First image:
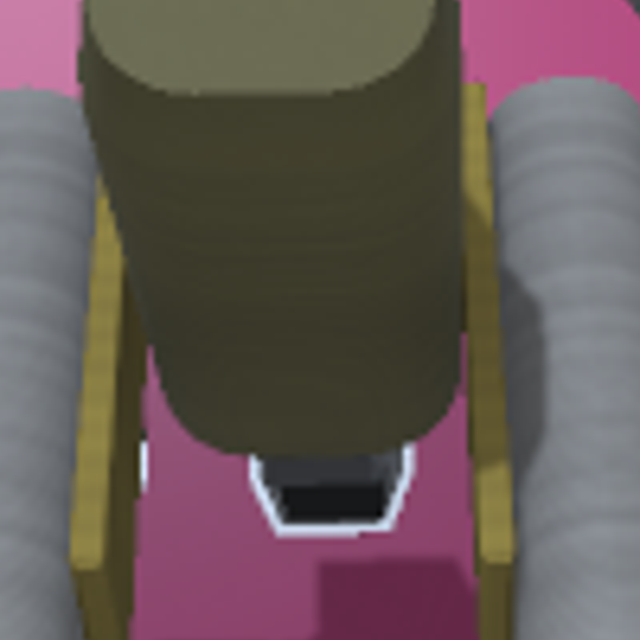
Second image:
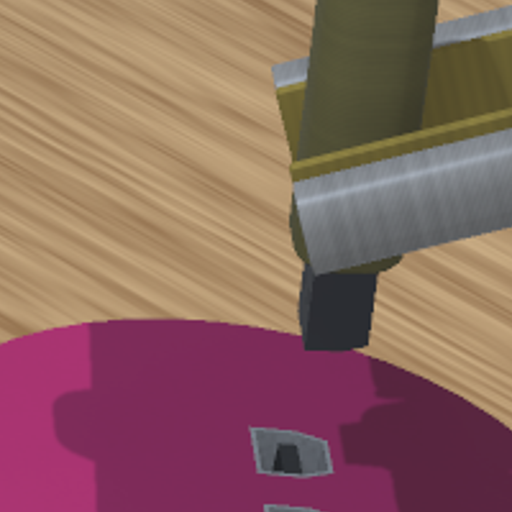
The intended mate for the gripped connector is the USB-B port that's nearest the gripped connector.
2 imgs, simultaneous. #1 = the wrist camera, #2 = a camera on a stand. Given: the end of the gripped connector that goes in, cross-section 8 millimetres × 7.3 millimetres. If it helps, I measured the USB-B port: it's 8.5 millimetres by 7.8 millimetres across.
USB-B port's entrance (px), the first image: x=330, y=463
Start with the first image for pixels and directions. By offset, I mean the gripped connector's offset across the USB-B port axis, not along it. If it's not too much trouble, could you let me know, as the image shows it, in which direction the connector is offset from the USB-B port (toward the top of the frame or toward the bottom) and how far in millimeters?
Toward the bottom of the frame, 1.5 mm
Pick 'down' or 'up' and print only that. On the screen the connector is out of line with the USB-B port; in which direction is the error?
down
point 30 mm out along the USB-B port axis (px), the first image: x=310, y=331
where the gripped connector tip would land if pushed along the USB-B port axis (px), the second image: x=304, y=455
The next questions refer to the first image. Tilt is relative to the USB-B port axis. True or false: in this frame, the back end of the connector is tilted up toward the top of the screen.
True
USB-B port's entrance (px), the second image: x=291, y=453
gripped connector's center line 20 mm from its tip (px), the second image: x=353, y=177
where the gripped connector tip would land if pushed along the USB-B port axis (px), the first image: x=331, y=486
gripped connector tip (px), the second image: x=333, y=333
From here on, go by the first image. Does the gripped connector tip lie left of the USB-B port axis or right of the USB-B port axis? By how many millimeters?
0.1 mm right
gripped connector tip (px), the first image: x=321, y=423
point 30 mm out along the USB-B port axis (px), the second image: x=344, y=227
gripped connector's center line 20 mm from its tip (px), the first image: x=303, y=292
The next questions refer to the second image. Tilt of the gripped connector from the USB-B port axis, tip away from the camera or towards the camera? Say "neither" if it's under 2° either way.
neither
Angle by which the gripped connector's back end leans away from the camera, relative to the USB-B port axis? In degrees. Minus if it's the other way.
-1
